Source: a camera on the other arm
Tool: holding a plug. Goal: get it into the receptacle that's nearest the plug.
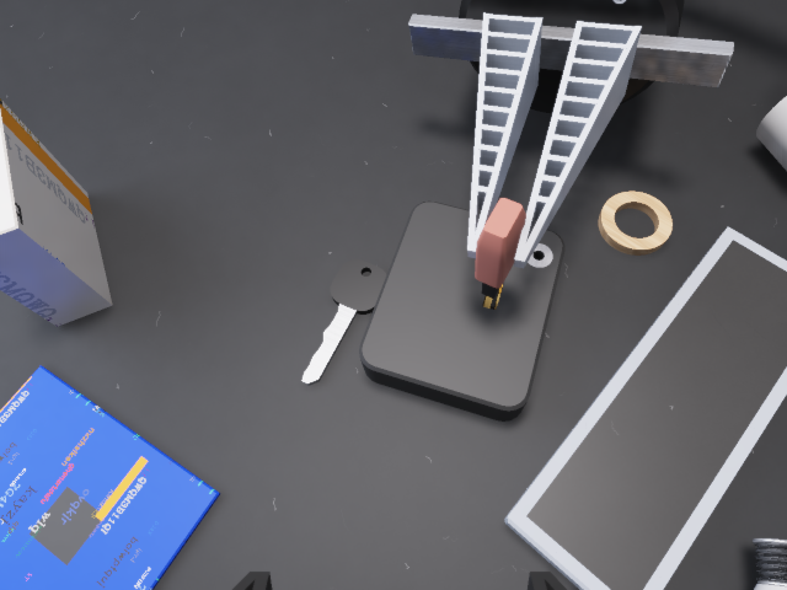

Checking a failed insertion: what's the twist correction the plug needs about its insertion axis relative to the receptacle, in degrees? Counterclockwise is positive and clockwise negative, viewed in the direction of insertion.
11°

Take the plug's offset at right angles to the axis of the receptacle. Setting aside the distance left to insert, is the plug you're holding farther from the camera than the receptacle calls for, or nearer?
Nearer

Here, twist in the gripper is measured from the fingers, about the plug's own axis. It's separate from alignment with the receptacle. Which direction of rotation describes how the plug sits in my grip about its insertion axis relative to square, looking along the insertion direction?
Clockwise

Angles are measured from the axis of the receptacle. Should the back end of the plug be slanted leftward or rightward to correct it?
It should be slanted rightward.
